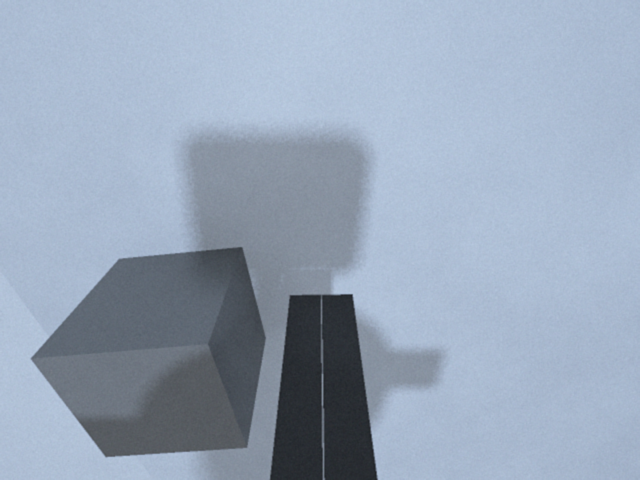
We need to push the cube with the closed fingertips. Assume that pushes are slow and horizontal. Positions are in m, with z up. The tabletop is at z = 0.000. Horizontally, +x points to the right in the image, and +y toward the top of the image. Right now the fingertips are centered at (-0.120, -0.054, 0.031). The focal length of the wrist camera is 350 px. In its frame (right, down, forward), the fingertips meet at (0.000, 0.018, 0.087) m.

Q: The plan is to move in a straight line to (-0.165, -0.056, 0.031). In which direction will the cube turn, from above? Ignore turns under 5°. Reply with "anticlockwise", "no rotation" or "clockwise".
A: anticlockwise

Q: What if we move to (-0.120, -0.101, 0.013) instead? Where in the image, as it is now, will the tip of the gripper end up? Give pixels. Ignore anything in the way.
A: (320, 377)

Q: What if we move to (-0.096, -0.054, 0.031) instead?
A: (420, 312)
